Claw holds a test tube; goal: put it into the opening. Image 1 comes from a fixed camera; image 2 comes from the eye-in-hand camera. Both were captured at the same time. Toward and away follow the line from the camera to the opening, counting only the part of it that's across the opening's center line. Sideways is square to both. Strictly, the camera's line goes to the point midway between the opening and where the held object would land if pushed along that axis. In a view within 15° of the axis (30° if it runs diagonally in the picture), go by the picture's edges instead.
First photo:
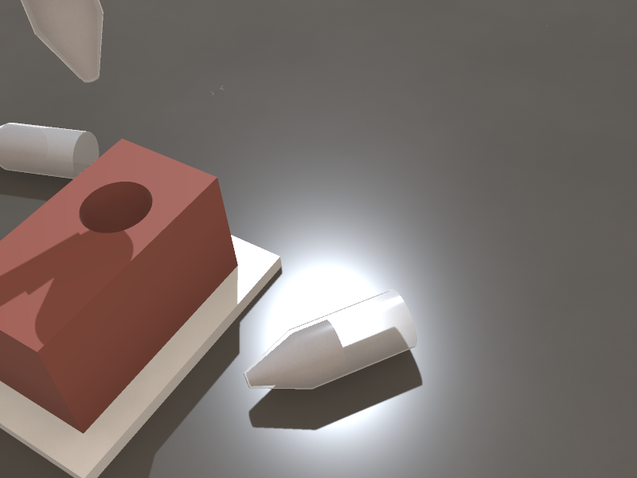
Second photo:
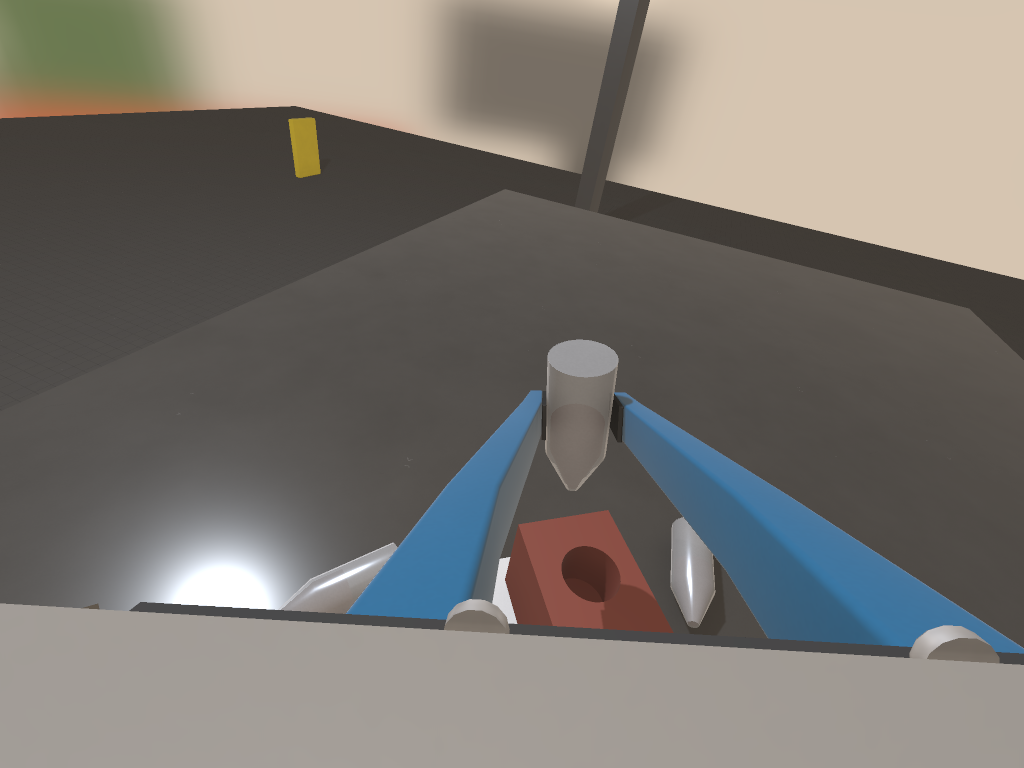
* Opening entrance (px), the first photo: (115, 206)
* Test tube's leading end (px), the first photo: (91, 78)
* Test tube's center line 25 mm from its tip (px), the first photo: (63, 7)
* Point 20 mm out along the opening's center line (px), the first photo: (100, 163)
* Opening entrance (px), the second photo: (591, 572)
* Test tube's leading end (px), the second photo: (572, 485)
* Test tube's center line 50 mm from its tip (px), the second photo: (580, 383)
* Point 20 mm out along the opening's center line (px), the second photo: (603, 545)
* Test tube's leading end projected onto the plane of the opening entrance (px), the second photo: (552, 544)
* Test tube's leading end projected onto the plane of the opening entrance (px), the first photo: (122, 168)
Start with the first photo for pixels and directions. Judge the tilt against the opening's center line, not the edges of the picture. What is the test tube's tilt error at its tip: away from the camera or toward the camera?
The tip is off by 9° toward the camera.
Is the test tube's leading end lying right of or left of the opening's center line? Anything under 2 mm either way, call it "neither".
Right
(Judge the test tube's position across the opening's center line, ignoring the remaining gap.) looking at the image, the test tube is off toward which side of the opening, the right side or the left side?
the right side
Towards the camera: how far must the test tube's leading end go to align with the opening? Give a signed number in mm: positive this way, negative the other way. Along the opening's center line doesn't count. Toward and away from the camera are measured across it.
18.9
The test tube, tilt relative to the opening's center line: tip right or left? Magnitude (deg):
Right, 2 degrees
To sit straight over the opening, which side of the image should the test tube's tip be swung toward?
Left
